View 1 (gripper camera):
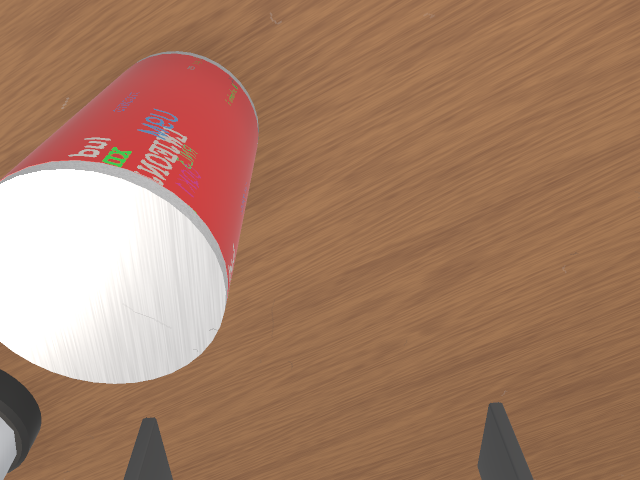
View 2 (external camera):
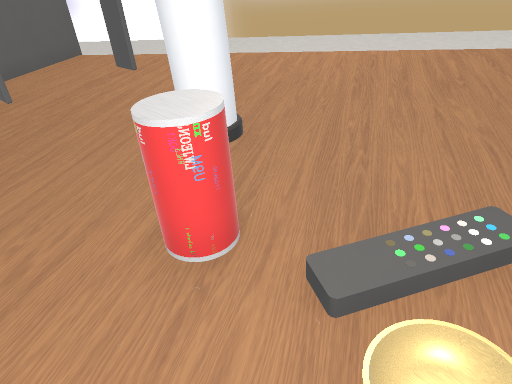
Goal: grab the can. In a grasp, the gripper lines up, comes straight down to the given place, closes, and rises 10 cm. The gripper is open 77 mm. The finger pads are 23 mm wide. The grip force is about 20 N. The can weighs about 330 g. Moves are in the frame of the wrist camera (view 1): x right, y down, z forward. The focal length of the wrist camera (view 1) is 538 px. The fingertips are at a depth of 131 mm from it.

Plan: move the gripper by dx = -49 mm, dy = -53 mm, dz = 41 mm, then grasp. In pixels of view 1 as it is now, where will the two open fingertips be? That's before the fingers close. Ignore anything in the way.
(47, 232) and (288, 222)

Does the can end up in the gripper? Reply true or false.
false

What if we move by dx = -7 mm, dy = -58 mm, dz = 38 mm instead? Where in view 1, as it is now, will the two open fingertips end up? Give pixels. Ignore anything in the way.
(176, 214) and (422, 204)

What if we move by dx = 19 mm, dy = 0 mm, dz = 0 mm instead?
(243, 447) and (558, 433)
